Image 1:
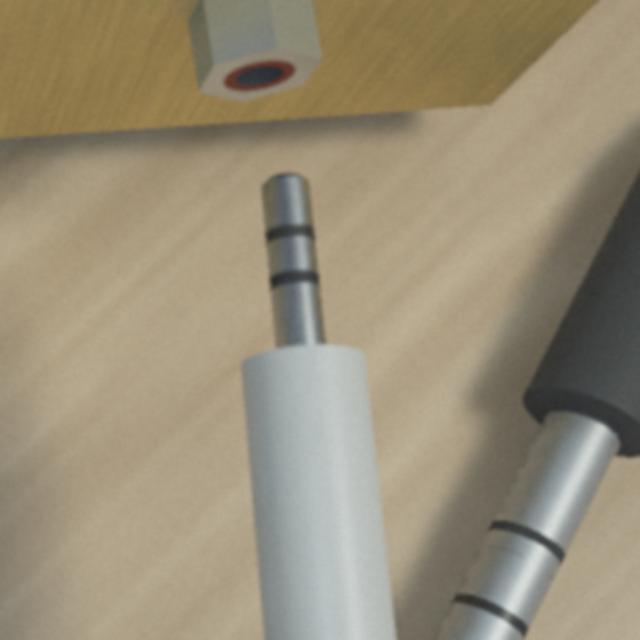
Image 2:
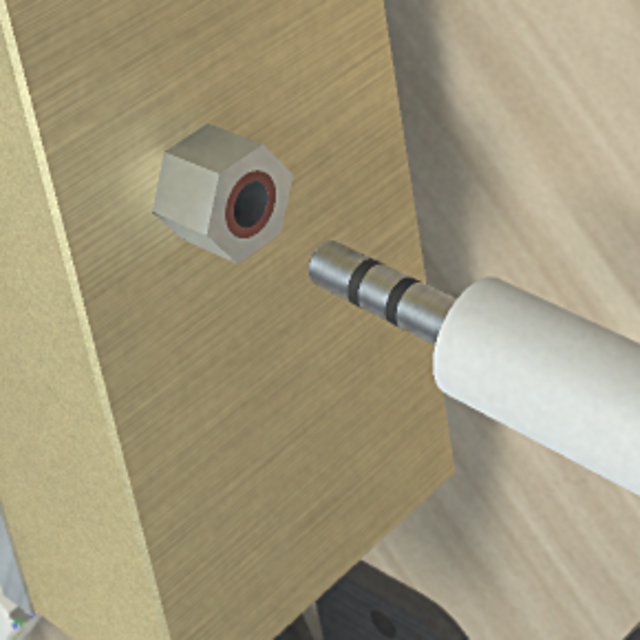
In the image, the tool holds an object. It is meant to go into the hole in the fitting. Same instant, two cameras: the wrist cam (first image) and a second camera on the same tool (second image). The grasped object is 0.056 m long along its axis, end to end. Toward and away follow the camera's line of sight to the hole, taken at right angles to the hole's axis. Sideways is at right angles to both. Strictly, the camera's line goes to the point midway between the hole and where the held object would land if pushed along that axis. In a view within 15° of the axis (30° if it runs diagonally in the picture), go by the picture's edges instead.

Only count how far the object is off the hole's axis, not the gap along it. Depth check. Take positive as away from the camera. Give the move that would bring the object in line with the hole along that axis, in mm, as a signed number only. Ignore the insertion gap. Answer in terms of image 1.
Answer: +2.2

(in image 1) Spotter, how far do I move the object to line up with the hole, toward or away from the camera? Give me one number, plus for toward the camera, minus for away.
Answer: -2.2 mm

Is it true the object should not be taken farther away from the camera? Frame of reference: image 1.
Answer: No

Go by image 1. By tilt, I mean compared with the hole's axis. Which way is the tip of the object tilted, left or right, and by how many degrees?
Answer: Right, 4 degrees

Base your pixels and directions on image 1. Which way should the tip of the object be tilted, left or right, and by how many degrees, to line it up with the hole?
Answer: Left, 4 degrees
